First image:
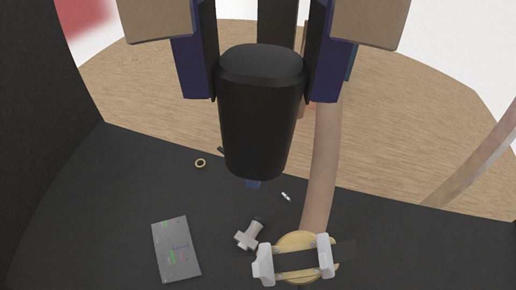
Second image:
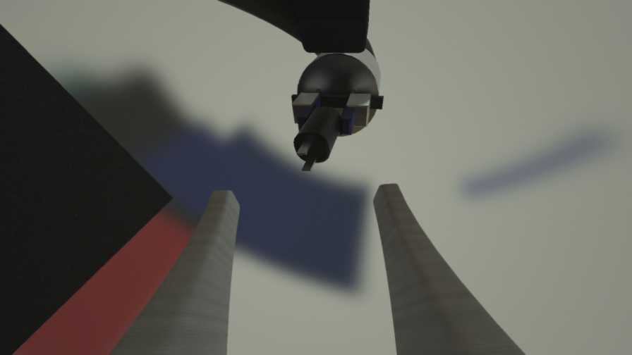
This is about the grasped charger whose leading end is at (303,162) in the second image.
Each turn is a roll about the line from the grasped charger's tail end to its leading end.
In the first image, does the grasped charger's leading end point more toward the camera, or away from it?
Away
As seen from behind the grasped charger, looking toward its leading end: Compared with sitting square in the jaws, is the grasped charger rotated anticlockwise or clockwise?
Clockwise
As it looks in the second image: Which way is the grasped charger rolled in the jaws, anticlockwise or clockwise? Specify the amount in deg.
Anticlockwise, 8 degrees
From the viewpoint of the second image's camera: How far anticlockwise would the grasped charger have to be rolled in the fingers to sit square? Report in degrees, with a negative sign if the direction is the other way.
-8
